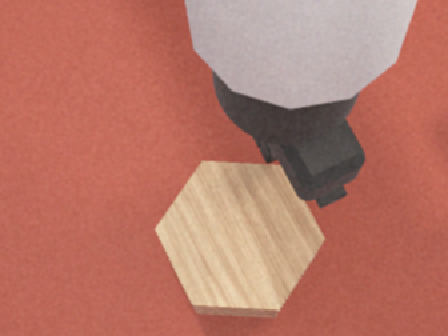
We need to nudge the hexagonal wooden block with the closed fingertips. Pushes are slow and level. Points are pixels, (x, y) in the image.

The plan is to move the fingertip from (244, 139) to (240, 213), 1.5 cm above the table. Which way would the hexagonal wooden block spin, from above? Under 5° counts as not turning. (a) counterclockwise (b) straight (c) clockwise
b
